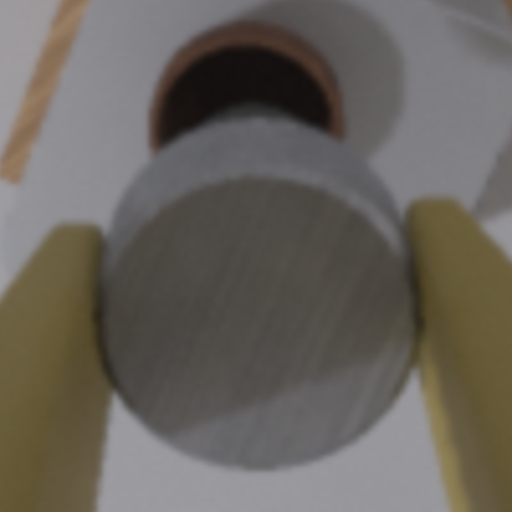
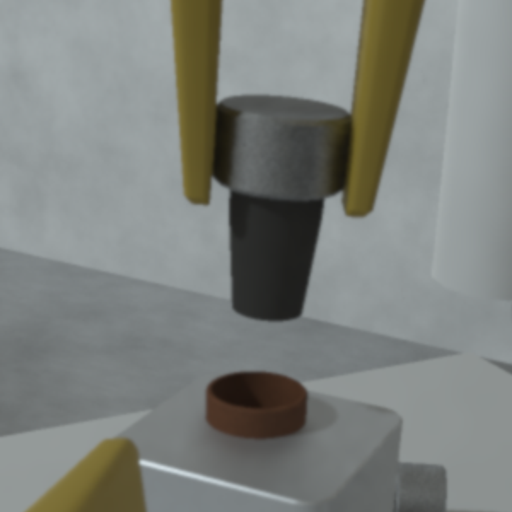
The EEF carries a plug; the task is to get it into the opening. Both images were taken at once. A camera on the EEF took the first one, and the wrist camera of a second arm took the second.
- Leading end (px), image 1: (253, 176)
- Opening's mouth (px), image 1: (245, 130)
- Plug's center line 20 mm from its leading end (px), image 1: (254, 232)
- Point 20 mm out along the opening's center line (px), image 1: (239, 178)
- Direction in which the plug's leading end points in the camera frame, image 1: [0.04, -0.32, 0.94]
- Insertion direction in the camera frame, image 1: [0.09, -0.33, 0.94]
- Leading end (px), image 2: (267, 309)
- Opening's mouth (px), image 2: (257, 389)
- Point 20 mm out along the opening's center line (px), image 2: (260, 310)
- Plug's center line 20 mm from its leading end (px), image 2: (274, 224)
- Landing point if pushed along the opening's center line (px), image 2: (263, 389)
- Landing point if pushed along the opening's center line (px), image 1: (258, 128)
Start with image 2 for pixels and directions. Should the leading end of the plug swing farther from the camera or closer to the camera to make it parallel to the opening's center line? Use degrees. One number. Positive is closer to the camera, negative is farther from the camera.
0
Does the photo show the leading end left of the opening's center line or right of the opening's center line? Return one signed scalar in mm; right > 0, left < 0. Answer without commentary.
2
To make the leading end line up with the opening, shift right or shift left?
Left
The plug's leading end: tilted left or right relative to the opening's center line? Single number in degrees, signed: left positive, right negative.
2
